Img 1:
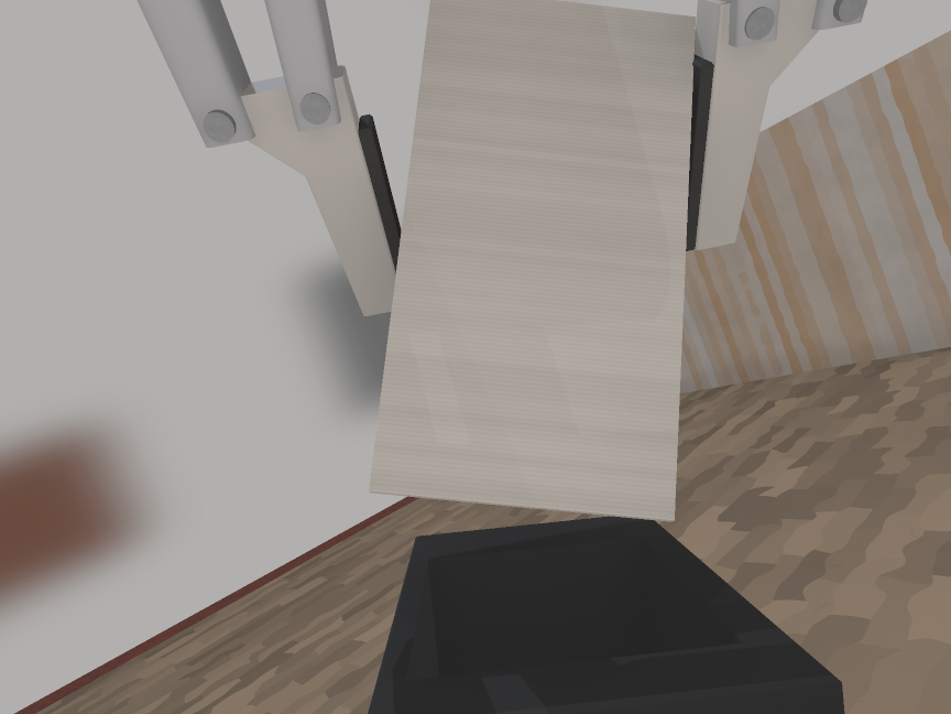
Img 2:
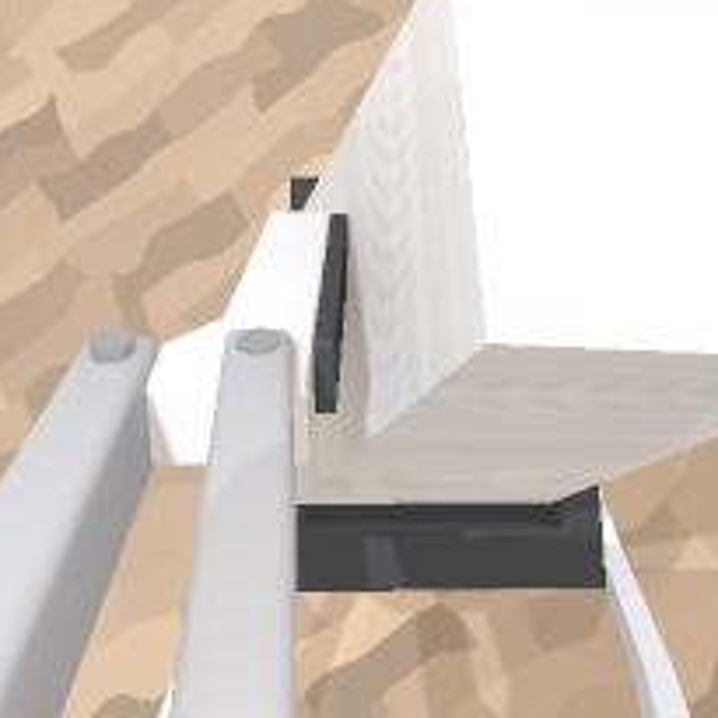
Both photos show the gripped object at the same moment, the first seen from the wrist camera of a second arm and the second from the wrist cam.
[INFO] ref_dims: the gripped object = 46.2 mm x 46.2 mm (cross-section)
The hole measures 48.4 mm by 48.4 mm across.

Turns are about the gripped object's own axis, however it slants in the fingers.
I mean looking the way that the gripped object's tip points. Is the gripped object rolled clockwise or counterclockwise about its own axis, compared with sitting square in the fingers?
Counterclockwise
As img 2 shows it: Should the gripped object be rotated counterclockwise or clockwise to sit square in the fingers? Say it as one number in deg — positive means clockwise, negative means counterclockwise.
3
